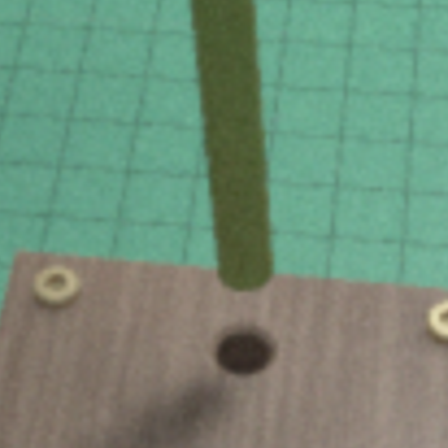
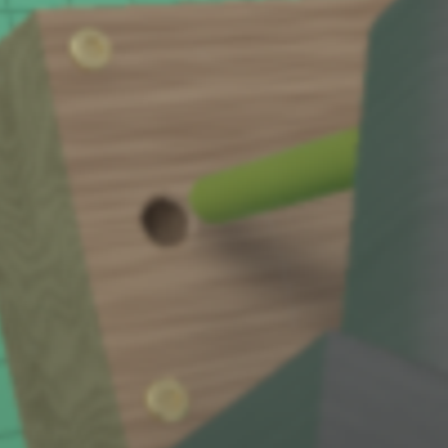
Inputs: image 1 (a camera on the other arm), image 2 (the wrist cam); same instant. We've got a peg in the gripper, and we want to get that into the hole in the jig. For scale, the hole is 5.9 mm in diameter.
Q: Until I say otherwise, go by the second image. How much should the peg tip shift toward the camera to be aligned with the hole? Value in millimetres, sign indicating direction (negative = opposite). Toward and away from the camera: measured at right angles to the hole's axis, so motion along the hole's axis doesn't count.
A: 0
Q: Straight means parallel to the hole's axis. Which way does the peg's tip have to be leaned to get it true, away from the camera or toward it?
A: Toward
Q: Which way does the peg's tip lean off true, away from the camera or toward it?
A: Away
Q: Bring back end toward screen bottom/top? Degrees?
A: Toward screen top, 4°
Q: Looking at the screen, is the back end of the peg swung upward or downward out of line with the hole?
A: downward
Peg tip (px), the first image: (245, 271)
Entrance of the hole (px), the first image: (243, 349)
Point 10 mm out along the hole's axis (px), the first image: (245, 283)
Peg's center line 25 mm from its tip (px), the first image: (227, 62)
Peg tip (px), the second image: (212, 199)
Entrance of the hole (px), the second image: (168, 221)
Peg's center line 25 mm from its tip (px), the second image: (320, 169)
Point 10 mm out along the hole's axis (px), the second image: (206, 203)
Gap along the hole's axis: 12 mm
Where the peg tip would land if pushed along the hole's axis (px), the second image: (168, 220)
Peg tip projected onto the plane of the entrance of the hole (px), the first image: (243, 350)
